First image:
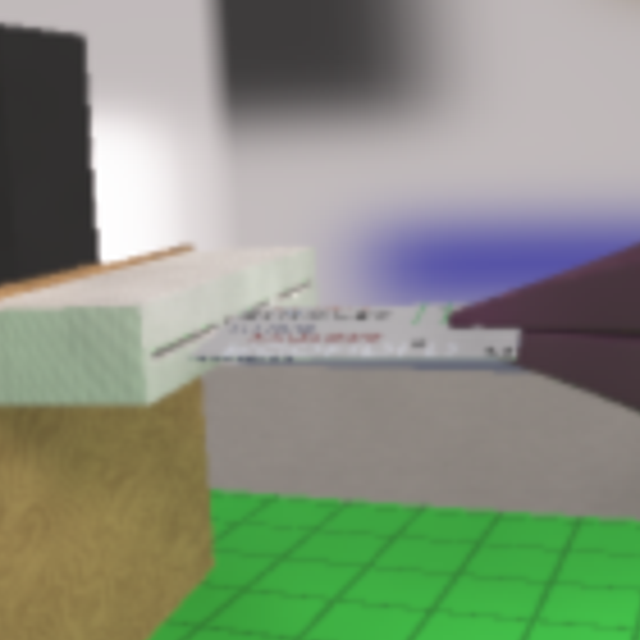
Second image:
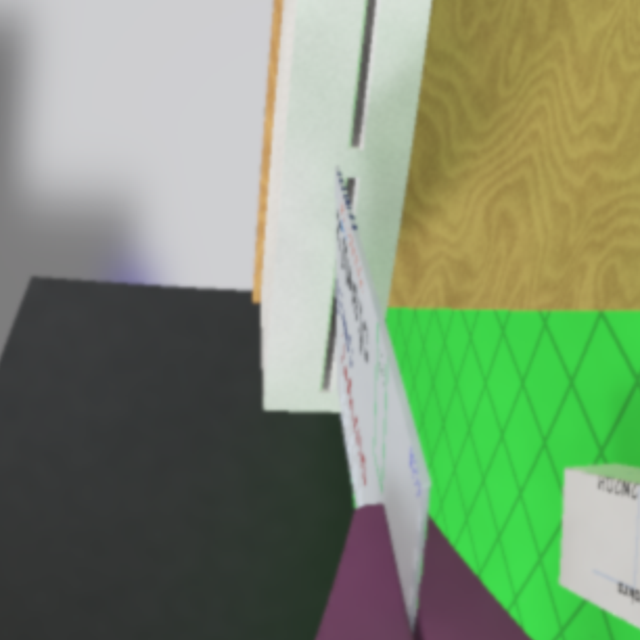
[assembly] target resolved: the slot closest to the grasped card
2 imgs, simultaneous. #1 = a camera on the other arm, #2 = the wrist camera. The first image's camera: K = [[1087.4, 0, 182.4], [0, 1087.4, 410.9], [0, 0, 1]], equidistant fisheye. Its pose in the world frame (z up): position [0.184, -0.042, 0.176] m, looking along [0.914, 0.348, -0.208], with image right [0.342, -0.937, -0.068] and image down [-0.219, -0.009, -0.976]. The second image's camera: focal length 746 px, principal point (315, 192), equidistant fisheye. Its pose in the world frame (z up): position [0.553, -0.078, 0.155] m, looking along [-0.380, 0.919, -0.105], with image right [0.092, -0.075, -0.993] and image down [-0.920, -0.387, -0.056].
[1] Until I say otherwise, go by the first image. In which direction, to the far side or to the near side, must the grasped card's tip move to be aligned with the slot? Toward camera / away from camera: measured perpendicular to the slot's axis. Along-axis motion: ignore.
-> near side
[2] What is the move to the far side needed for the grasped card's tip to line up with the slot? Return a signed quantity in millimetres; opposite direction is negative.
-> -5.6
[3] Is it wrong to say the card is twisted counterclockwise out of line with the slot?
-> No
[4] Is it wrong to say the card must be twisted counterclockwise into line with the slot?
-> Yes
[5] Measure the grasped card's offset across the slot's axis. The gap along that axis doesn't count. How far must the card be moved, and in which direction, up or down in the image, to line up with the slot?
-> 2.2 mm down
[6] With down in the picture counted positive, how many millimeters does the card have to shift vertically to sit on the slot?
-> 2.2 mm
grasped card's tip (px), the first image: (216, 332)
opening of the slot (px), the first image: (188, 340)
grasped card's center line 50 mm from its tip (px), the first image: (389, 330)
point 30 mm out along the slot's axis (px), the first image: (291, 339)
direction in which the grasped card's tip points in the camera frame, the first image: [-0.94, -0.01, 0.35]
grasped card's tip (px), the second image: (338, 285)
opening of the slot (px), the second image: (338, 293)
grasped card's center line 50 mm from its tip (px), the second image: (370, 444)
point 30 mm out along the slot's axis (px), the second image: (354, 374)
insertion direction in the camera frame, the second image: [-0.08, -0.39, 0.92]
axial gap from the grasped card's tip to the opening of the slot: 6.6 mm
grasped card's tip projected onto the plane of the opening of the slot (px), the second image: (335, 270)
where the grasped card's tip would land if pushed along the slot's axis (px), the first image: (195, 332)
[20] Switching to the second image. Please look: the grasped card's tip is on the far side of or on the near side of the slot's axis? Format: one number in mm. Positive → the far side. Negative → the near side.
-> -6.0
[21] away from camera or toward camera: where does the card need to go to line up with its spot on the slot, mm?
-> away from camera, 6.0 mm
